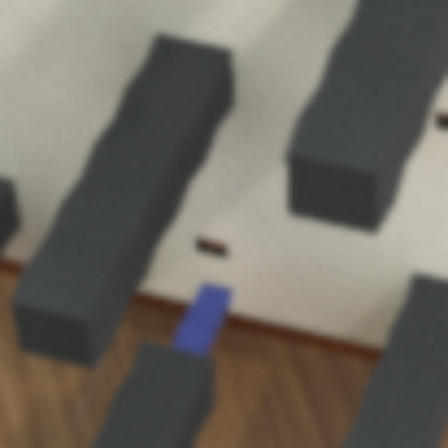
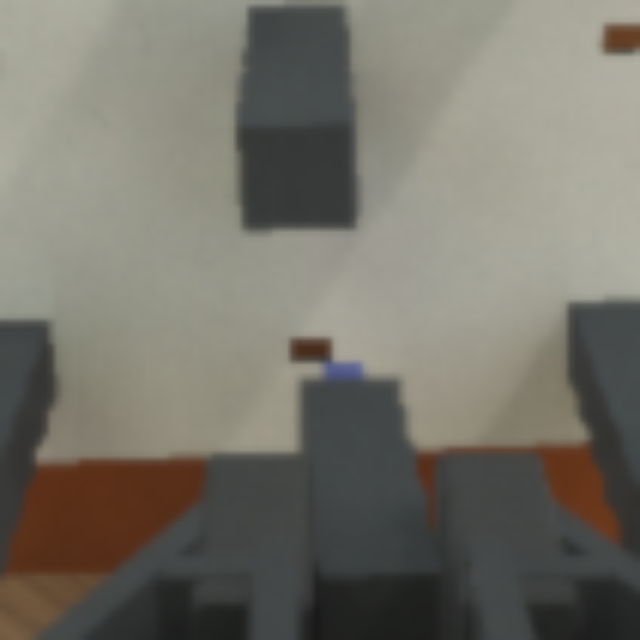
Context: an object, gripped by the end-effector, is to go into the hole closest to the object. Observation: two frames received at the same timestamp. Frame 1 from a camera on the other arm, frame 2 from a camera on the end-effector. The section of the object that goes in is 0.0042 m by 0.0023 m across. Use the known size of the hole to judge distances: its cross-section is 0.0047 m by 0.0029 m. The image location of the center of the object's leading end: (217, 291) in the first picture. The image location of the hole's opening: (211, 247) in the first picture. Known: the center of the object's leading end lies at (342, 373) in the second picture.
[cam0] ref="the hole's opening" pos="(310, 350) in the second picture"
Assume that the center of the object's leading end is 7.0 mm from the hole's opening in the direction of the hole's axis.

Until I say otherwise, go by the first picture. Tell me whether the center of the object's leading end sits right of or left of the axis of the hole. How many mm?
Right, 3.1 mm

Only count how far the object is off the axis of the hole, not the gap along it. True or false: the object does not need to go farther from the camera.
False

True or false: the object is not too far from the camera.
True

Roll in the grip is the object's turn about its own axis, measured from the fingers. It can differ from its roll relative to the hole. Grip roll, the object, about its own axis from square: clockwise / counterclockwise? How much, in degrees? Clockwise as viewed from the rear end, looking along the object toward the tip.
Can't tell exactly from this view: somewhere between 32° clockwise and 7° counterclockwise. I'd look again from closer, or from another side.

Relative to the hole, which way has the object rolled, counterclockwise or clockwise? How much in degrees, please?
Hard to tell from this view: probably between 13° clockwise and 26° counterclockwise. A closer look or another angle would help.

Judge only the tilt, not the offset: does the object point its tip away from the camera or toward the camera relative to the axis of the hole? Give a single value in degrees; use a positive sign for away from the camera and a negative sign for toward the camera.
+4

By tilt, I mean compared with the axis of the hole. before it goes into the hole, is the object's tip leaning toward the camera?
no
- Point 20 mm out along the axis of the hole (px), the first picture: (157, 357)
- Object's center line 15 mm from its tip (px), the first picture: (179, 371)
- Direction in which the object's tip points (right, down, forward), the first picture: [0.28, -0.69, 0.67]
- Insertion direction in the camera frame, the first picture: [0.31, -0.72, 0.62]
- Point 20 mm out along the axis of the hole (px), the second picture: (310, 423)
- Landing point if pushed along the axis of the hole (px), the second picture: (341, 348)
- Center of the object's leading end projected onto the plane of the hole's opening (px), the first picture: (235, 253)

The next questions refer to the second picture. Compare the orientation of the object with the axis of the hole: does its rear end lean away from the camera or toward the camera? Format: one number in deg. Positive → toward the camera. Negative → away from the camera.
+4

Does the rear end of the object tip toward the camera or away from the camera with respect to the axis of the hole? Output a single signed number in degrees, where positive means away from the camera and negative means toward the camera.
-4
